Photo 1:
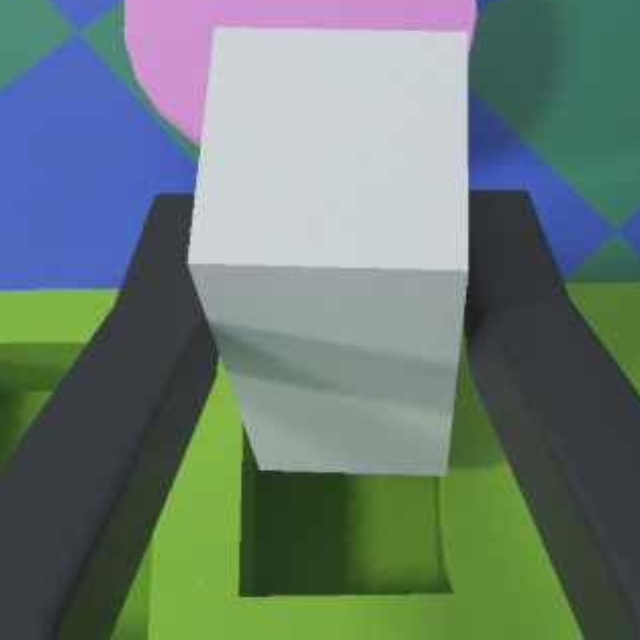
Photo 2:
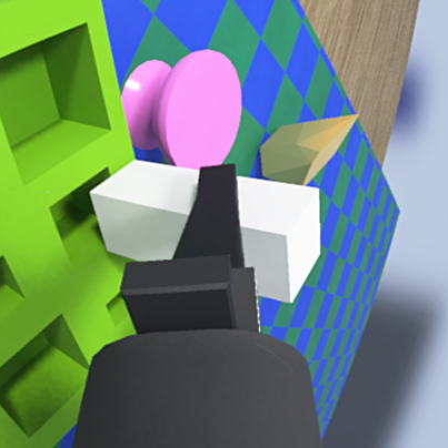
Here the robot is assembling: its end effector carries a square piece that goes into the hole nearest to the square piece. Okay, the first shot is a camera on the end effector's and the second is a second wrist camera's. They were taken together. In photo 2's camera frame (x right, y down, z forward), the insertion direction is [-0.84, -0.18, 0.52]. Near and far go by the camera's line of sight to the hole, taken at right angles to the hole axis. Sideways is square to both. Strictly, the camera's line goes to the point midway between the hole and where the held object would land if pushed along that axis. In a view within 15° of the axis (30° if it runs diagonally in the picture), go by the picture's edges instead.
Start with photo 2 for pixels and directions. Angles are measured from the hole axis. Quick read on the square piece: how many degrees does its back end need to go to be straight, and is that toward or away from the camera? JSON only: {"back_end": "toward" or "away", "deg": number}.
{"back_end": "toward", "deg": 2}

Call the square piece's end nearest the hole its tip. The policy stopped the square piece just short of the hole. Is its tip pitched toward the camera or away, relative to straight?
Its tip is pitched toward the camera.

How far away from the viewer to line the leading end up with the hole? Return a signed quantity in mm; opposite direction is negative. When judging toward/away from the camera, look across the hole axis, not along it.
-10.5

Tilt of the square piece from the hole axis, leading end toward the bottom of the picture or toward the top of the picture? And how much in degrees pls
Down, 5°

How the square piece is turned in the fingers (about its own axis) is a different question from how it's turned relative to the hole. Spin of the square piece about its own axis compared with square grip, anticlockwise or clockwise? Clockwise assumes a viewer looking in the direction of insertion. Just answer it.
Clockwise

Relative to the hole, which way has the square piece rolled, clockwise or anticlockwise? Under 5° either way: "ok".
ok

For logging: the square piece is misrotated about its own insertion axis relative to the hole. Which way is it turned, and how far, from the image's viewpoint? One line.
clockwise 3 degrees
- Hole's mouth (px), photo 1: [345, 483]
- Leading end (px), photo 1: [356, 381]
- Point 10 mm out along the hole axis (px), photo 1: [344, 470]
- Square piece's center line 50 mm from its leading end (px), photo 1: [343, 243]
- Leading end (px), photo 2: [120, 205]
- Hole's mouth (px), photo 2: [90, 218]
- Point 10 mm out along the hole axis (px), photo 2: [108, 226]
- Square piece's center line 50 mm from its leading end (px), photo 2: [234, 230]
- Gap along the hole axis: 2.4 mm
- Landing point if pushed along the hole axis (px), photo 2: [116, 203]
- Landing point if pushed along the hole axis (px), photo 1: [356, 384]
